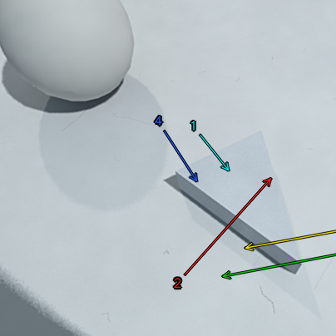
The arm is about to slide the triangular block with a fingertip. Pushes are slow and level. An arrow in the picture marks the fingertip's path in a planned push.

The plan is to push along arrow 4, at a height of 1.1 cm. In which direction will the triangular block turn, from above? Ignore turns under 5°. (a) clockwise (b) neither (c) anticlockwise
c
